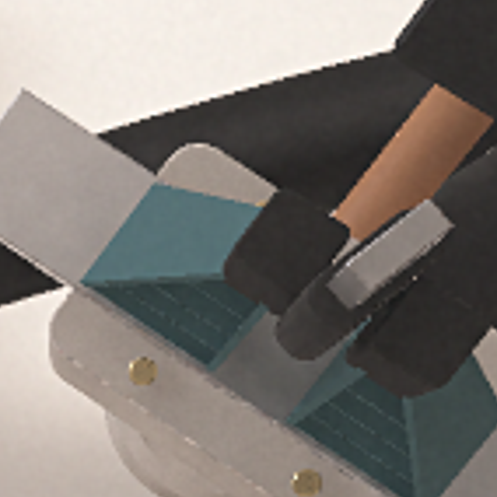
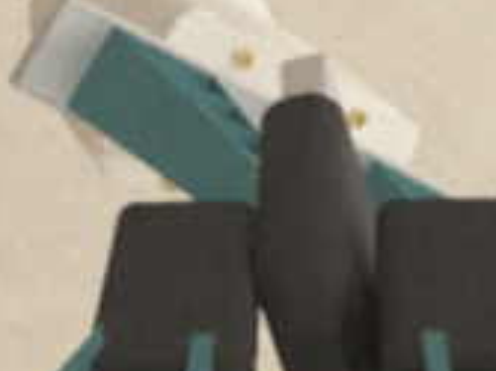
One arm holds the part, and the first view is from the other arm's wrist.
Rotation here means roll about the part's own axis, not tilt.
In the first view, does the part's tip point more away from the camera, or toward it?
Toward
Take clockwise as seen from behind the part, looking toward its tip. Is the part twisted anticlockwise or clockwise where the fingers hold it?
Anticlockwise
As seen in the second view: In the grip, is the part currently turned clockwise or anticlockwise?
Anticlockwise
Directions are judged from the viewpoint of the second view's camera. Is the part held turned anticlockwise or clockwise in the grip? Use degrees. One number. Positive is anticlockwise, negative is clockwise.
14
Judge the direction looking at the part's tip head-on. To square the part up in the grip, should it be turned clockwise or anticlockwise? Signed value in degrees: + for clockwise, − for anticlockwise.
-14
